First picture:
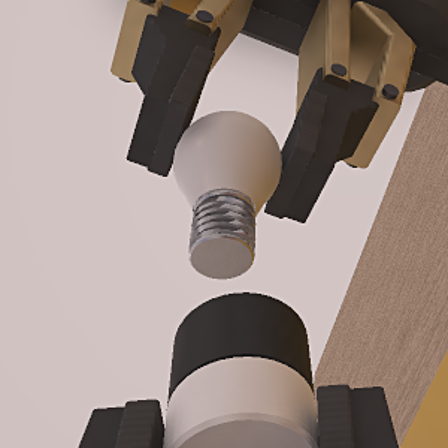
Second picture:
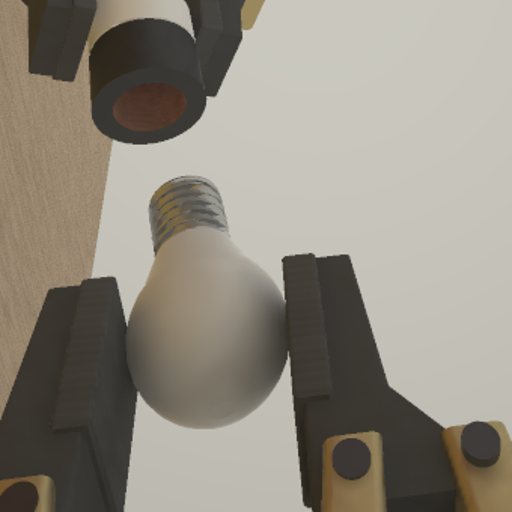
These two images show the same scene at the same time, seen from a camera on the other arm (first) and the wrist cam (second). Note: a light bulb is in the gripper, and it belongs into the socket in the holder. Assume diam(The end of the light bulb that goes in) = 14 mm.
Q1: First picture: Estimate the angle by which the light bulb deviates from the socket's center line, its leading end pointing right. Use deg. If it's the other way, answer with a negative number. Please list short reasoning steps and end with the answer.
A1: Leading end at (221, 259)
30 mm back along its center line: (228, 164)
If it were straight, that would be at (223, 184)
The difference has a component of 4.3 px right
At about 4.2 px/mm, that's 4.3 / 4.2 = 1.0 mm
Its tail end leans asin(1.0 / 30) = 2° that way, so its leading end points left
Answer: -2

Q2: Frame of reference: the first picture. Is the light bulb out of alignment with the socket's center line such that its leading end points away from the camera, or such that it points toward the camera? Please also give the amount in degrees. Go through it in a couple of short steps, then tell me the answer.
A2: Leading end at (221, 259)
30 mm back along its center line: (228, 164)
If it were straight, that would be at (223, 184)
The difference has a component of 21.7 px toward the camera
At about 3.6 px/mm, that's 21.7 / 3.6 = 6.0 mm
Its tail end leans asin(6.0 / 30) = 12° that way, so its leading end points away from the camera
Answer: 12° away

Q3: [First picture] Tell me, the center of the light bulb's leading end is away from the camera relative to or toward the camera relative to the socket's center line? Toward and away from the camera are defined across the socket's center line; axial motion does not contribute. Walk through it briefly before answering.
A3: The first picture: leading end at (221, 259), socket at (241, 345)
The second picture: leading end at (184, 201), socket at (150, 107)
Let g be the gap along the axis, d the offset away from the first picture's camera, and s the offset to the right in the first picture
s ≈ -4.1 mm
In the first picture it looks 17.5 mm out along the axis: 0.67 g - 0.74 d - 0.02 s = 17.5
In the second picture it looks 18.5 mm out along the axis: 0.75 g + 0.64 d - 0.16 s = 18.5
Solving: g = 24.8 mm, d = -1.1 mm
Answer: Toward
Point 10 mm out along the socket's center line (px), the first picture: (241, 309)
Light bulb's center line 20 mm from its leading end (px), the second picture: (200, 285)
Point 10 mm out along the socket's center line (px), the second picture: (154, 144)
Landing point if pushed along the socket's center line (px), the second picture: (170, 104)
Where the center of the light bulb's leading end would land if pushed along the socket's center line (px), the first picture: (218, 341)
